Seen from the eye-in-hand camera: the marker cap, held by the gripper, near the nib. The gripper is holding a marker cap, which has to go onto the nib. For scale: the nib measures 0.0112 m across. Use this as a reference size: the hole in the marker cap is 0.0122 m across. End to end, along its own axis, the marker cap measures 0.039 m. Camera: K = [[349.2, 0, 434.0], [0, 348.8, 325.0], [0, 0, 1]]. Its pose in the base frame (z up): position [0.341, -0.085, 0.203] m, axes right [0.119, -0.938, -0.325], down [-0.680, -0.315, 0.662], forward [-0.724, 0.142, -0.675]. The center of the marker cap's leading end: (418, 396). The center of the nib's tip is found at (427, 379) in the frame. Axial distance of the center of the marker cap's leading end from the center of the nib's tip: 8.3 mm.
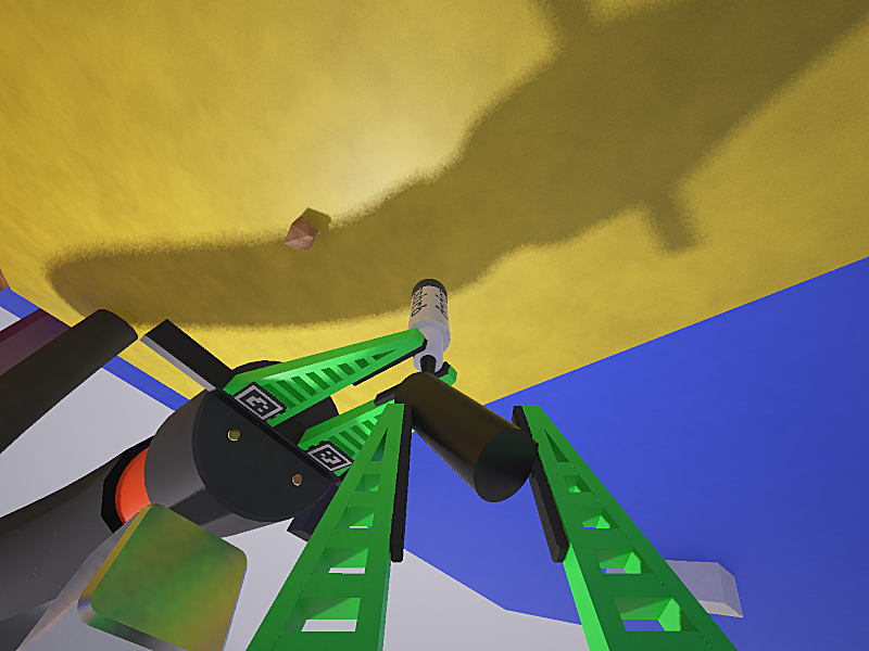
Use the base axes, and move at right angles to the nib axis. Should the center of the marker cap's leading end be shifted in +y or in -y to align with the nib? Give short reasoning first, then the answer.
Move right ≈ 2.7 mm, along [0.08, -0.94, -0.32]
Move away from the camera ≈ -0.2 mm, along [-0.94, -0.17, 0.29]
y: 2.7 × -0.94 + -0.2 × -0.17 = -2.5 mm
=> -y
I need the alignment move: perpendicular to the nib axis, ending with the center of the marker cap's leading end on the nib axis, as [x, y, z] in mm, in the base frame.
[0.4, -2.6, -0.9]
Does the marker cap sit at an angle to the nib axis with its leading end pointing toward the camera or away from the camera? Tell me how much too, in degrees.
away, 18°
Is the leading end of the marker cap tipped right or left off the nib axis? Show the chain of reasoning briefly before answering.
Leading end at (418, 396)
30 mm back along its center line: (479, 444)
If it were straight, that would be at (413, 486)
The difference has a component of 64.5 px right
At about 4.64 px/mm, that's 64.5 / 4.64 = 13.9 mm
Its tail end leans asin(13.9 / 30) = 28° that way, so its leading end points left
=> left
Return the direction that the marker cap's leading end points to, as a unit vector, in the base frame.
[-0.56, 0.63, -0.54]
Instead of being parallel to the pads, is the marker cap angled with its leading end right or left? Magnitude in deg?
left, 28°
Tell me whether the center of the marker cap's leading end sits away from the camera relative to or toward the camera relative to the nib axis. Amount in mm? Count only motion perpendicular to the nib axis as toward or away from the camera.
away, 0.2 mm
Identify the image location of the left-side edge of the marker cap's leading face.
(393, 400)
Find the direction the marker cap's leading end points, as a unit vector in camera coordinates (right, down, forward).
[-0.48, -0.17, 0.86]
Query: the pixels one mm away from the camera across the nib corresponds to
2.6
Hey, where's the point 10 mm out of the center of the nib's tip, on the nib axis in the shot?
(427, 400)
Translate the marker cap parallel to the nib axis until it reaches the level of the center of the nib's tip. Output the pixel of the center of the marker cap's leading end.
(419, 379)
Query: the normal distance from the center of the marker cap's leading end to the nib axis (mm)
2.8 mm
